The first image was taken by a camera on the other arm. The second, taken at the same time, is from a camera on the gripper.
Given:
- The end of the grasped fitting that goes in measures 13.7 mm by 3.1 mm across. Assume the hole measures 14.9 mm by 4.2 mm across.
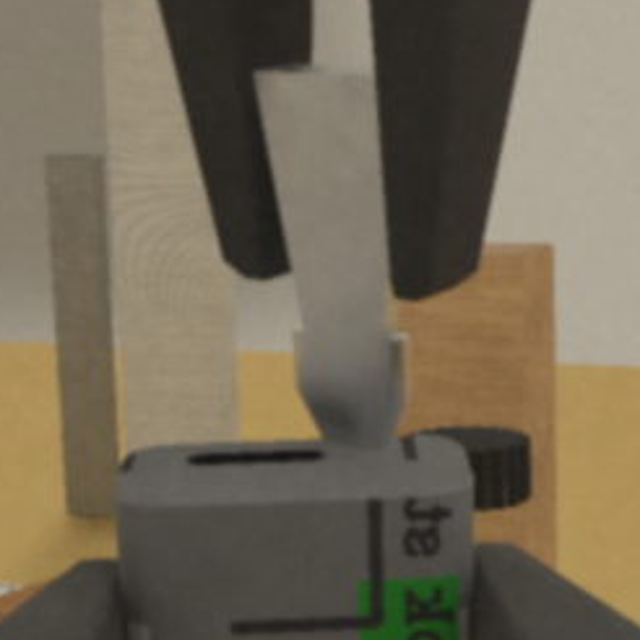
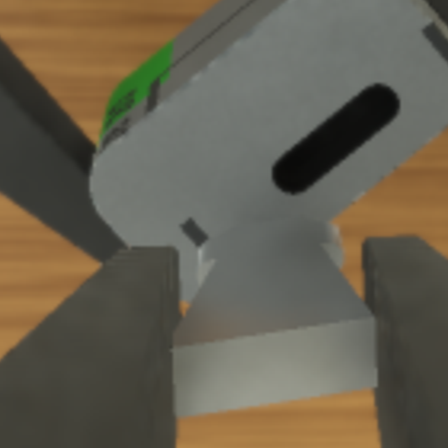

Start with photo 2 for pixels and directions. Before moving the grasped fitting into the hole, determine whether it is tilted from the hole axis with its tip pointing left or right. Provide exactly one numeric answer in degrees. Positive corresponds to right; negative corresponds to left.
0
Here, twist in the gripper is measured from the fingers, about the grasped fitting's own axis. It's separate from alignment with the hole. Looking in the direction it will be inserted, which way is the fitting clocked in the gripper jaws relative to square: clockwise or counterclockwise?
Counterclockwise
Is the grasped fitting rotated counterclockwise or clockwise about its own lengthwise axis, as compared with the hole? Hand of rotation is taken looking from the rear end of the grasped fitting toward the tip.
Clockwise
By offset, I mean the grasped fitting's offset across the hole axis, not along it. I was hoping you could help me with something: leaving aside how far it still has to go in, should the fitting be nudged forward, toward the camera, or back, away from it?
forward
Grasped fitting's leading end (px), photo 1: [354, 444]
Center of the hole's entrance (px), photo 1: [255, 457]
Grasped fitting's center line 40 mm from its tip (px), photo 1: [340, 73]
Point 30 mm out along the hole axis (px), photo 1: [243, 179]
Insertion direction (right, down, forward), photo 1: [0.03, 0.96, 0.29]
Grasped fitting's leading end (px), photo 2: [269, 229]
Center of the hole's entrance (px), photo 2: [335, 139]
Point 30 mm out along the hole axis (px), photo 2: [349, 229]
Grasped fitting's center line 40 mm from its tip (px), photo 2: [275, 366]
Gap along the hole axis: 0.2 mm
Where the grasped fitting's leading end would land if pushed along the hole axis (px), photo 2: [269, 228]
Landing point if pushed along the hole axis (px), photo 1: [354, 445]
